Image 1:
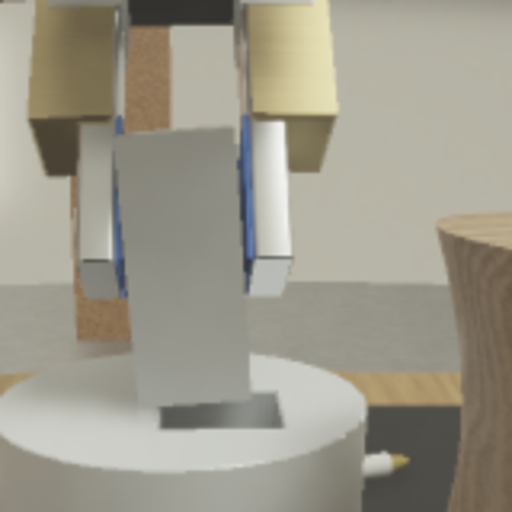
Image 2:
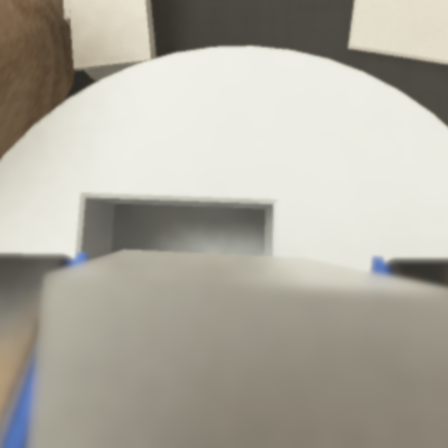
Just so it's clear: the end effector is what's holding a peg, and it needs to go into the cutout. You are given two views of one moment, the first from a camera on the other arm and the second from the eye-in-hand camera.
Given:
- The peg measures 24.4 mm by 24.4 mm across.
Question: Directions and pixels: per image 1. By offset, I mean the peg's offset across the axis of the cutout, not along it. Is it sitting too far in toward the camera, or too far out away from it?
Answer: Too far out away from it

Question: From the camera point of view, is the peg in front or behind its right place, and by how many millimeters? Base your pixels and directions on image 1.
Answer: Behind, 5.9 mm

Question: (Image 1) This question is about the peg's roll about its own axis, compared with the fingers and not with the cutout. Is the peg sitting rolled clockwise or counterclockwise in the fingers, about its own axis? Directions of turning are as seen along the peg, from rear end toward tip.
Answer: clockwise

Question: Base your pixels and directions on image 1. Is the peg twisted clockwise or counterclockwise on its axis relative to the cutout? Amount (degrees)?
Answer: clockwise, 0.7°

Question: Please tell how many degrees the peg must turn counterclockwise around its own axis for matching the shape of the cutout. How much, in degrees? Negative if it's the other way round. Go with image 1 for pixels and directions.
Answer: 0.7

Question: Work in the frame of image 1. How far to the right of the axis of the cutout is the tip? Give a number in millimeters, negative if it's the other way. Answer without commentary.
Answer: -5.4

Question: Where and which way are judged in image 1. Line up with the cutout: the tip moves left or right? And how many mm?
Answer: right, 5.4 mm
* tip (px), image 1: (195,387)
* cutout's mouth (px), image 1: (220,408)
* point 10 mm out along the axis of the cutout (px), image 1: (219,364)
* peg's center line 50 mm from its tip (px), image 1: (178,166)
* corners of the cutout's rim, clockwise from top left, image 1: (162,391), (274,389), (284,427), (158,429)
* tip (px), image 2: (211,351)
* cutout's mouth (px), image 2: (174,299)
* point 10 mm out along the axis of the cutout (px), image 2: (168,307)
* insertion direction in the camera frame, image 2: [-0.02, 0.22, 0.97]
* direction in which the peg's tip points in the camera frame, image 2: [-0.08, 0.22, 0.97]
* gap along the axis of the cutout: 3.2 mm
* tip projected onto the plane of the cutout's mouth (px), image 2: (211,347)
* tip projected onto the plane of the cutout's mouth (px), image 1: (196,400)
